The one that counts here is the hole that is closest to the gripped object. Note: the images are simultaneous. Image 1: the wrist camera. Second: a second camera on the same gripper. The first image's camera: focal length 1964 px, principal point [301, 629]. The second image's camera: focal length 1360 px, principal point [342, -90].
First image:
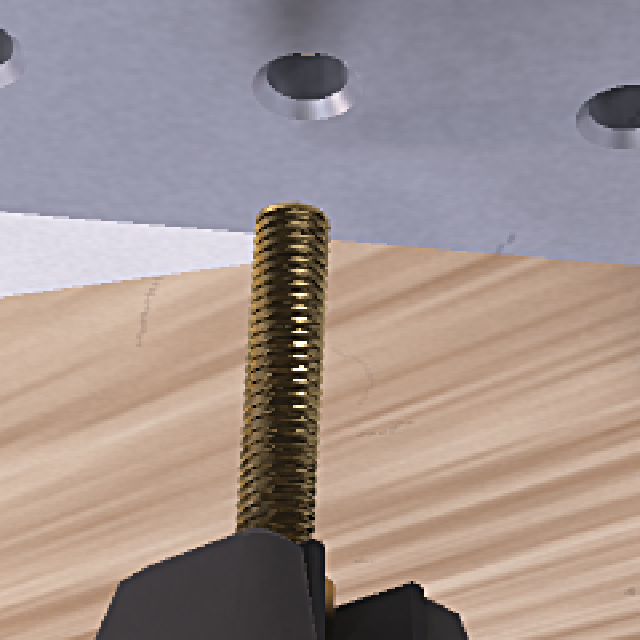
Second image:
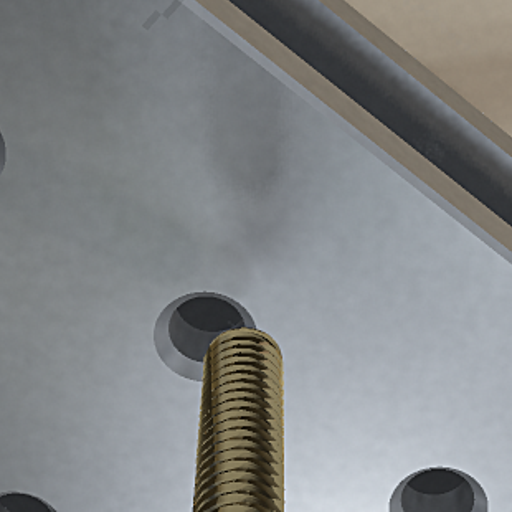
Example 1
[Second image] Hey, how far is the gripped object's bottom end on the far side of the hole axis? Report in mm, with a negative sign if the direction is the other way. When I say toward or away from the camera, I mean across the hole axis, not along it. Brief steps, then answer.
The second image: tip at [243, 359], hole at [205, 337]
The first image: tip at [292, 219], hole at [307, 87]
Let g be the gap along the axis, d the offset away from the second image's camera, and s the offset to the right in the second image
s ≈ 2.1 mm
In the second image it looks 0.8 mm out along the axis: 0.57 g + 0.82 d - 0.02 s = 0.8
In the first image it looks 6.6 mm out along the axis: 0.81 g - 0.53 d + 0.25 s = 6.6
Solving: g = 5.6 mm, d = -2.9 mm
So: -2.9
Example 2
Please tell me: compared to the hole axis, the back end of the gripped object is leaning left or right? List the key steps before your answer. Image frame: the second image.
Tip at [243, 359]
10 mm back along its center line: [238, 501]
If it were straight, that would be at [227, 501]
The difference has a component of 11.2 px right
At about 23.42 px/mm, that's 11.2 / 23.42 = 0.5 mm
Its back end leans asin(0.5 / 10) = 3° that way, so its tip points left
So: Right
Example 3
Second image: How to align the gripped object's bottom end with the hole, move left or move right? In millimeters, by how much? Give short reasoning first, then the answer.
Tip at [243, 359], hole at [205, 337]
Gap along the axis ≈ 5.6 mm
Pushed straight in, it lands at [251, 295]
Its miss has a component of 39.3 px right
Scale that way ≈ 18.54 px/mm
Offset = 39.3 / 18.54 = 2.1 mm
So: Left, 2.1 mm
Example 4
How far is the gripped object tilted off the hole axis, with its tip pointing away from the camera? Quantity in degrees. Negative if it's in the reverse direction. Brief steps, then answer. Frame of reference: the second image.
If it were straight, the gripped object would be seen about 35° from end-on
It's seen about 35° from end-on
Its back end leans 35 - 35 = 0°
So: 0
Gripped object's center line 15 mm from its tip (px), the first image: [277, 485]
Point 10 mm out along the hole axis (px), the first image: [306, 257]
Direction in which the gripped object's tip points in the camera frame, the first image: [0.05, -0.94, 0.33]
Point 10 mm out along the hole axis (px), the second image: [185, 462]
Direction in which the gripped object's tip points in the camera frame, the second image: [-0.05, -0.29, 0.96]
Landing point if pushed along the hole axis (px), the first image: [293, 128]
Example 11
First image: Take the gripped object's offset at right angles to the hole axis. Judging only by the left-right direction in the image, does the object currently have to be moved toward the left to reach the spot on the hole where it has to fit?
No
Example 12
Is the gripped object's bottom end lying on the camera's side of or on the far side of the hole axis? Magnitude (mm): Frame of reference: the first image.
Far side, 3.5 mm
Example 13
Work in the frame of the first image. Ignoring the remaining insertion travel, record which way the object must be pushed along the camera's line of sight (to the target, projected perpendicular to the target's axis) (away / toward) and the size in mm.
Toward, 3.5 mm
